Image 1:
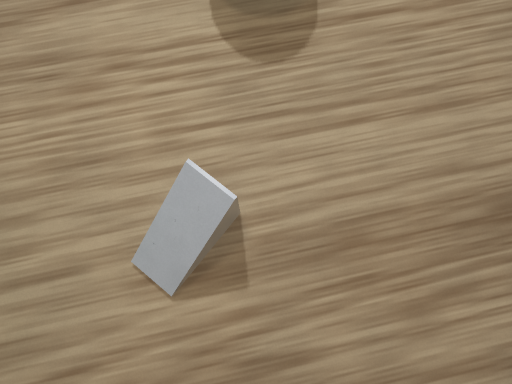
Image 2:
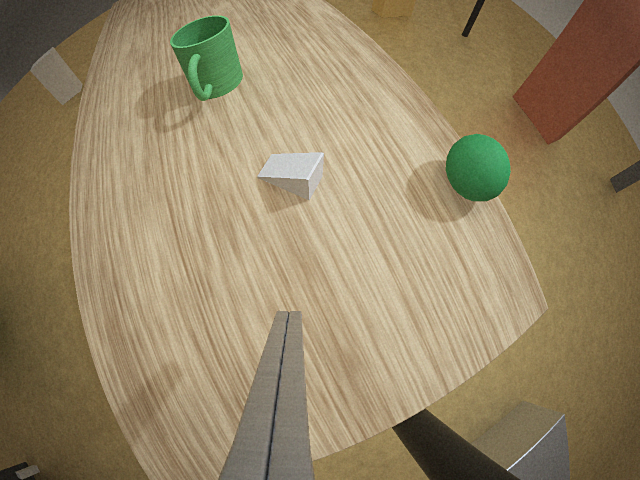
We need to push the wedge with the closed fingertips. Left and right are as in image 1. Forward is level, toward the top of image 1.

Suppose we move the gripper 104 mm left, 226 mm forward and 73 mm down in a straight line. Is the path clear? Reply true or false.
false
